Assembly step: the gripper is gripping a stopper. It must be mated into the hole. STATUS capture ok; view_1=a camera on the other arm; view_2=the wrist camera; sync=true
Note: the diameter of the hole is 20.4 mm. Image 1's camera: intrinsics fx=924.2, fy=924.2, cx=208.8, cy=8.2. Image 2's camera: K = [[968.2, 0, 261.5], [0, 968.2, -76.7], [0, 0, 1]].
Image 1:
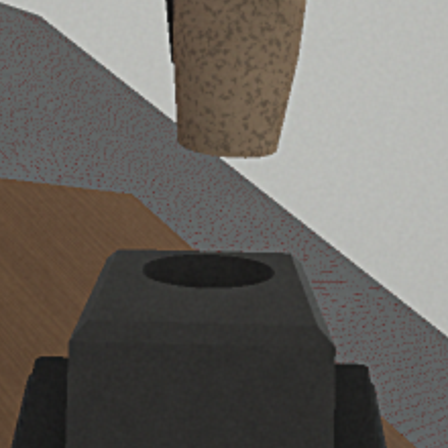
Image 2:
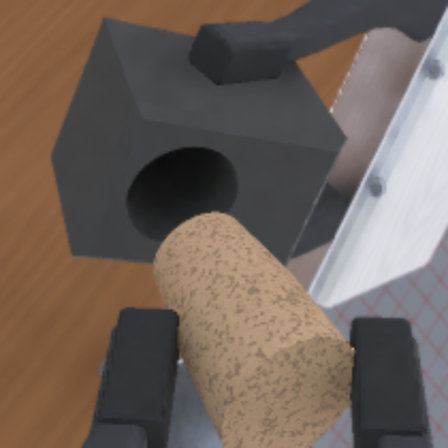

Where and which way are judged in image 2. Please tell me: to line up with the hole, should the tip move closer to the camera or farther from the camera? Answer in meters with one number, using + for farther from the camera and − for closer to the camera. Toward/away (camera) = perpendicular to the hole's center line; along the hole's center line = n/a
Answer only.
0.0040
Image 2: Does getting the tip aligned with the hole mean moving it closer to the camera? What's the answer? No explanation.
no
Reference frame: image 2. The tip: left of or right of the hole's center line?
left
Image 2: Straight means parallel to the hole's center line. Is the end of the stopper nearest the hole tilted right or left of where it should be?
left
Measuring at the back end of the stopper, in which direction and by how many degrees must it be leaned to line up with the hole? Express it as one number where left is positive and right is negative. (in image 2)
+9°
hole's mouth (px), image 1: [207, 270]
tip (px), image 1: [227, 144]
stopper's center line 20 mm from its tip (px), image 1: [238, 17]
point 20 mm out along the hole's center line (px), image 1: [210, 138]
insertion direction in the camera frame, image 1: [-0.02, 1.00, -0.03]
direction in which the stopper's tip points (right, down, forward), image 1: [-0.09, 0.99, 0.11]
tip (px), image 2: [199, 254]
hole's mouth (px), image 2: [183, 195]
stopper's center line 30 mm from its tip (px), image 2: [291, 400]
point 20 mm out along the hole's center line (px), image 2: [214, 275]
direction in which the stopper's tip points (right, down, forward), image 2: [-0.46, -0.36, 0.81]
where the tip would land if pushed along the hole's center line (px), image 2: [171, 181]
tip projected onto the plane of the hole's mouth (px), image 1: [224, 265]
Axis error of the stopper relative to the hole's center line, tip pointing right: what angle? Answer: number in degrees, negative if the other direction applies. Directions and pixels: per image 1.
-4
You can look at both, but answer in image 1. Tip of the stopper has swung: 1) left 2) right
1
